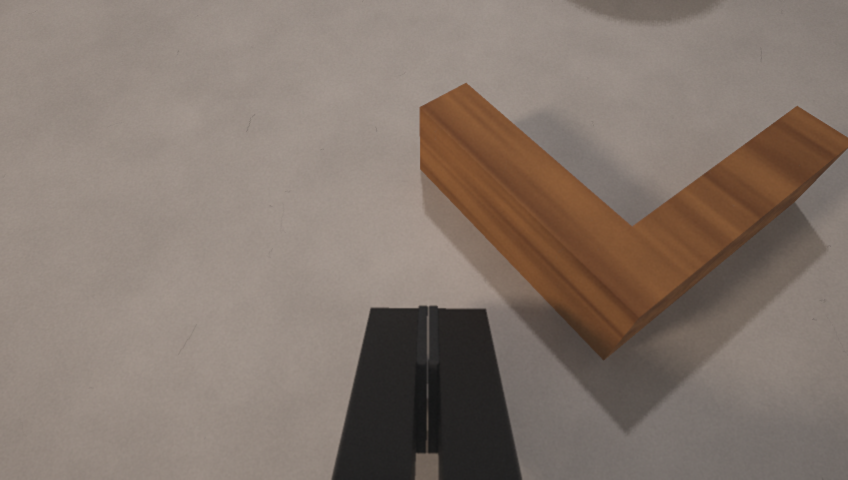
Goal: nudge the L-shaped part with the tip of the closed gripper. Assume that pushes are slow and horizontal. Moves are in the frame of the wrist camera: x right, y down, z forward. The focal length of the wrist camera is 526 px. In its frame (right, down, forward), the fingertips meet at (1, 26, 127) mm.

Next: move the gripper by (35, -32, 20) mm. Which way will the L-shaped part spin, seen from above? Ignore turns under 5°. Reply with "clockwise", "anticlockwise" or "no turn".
clockwise

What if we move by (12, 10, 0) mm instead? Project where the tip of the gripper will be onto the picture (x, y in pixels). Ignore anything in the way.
(478, 388)

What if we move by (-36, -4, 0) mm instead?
(278, 329)

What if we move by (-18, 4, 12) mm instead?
(359, 351)

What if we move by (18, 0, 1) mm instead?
(500, 345)
